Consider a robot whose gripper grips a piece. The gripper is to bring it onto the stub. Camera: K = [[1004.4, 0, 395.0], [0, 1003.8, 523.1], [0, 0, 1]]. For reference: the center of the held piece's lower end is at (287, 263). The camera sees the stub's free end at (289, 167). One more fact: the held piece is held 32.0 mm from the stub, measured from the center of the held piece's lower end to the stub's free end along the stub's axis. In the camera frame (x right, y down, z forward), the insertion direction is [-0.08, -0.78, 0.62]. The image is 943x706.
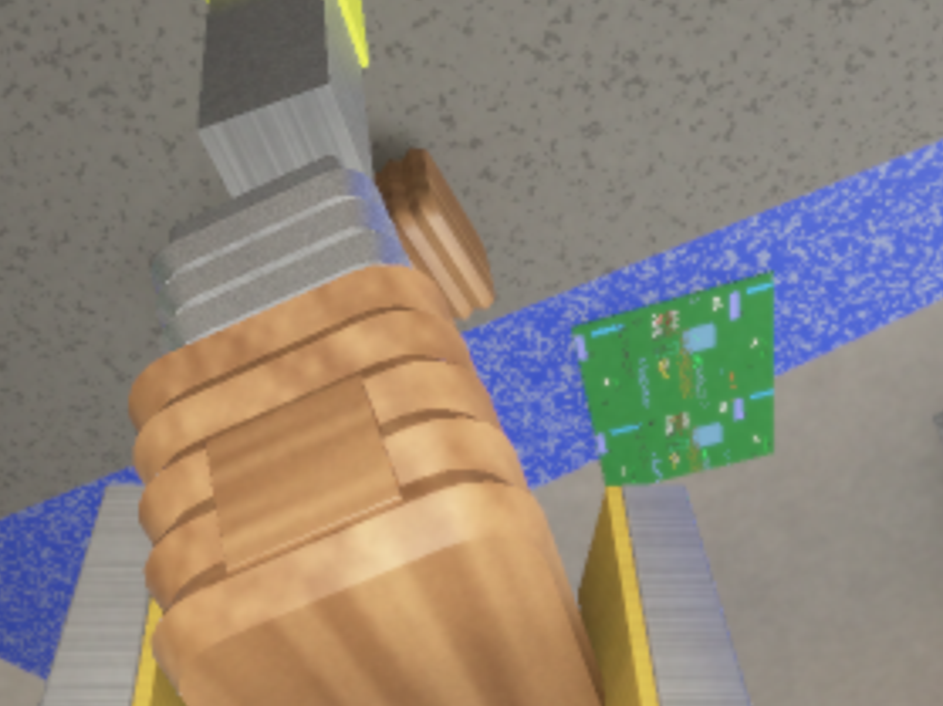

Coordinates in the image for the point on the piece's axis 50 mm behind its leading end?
(348, 468)
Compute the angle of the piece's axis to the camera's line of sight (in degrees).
34°
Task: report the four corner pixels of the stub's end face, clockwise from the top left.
(196, 130), (329, 83), (376, 202), (255, 241)
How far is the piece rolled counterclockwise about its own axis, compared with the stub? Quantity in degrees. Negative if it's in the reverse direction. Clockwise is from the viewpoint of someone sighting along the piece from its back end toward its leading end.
1
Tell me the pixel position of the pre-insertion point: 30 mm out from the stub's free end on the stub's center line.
(291, 266)
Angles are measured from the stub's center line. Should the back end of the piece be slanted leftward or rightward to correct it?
It should be slanted leftward.
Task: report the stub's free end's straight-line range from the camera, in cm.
20.2 cm
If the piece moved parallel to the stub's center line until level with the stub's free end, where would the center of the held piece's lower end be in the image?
(285, 157)
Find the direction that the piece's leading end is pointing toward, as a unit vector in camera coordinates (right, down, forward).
[-0.23, -0.72, 0.65]
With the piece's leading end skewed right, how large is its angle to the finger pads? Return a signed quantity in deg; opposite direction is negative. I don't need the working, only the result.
-14
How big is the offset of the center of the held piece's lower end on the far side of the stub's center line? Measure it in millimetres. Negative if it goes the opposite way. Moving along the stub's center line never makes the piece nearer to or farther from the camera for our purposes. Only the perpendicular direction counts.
-2.1
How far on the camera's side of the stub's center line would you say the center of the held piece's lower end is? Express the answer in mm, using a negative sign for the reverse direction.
2.1
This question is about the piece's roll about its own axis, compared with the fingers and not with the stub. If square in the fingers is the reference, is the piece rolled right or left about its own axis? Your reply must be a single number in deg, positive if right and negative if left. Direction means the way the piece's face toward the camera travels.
-19
